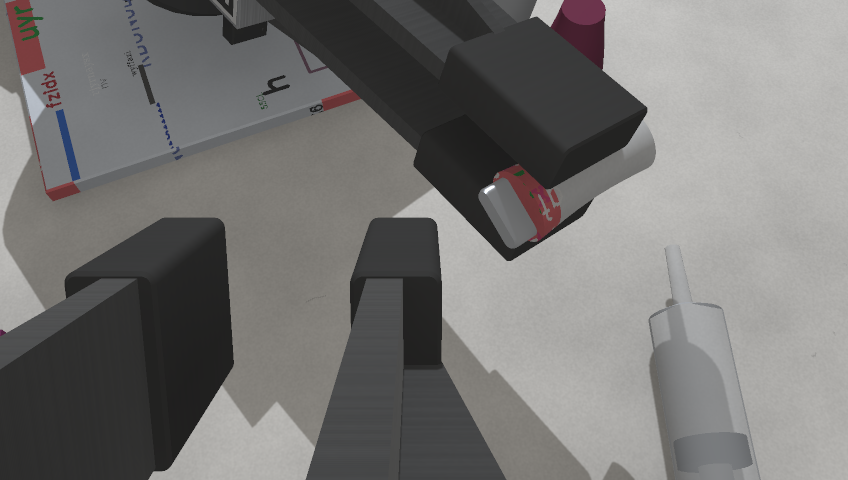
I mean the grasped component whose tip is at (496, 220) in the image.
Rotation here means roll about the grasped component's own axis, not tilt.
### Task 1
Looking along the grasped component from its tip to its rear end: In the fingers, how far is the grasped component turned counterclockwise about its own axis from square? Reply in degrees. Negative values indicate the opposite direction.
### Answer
-25
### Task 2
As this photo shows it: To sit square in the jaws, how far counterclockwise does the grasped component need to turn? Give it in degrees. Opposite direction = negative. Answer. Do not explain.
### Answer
25
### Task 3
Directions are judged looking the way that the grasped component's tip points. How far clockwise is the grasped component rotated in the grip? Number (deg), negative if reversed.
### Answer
-25
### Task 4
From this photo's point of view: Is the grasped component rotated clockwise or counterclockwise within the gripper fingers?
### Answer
clockwise
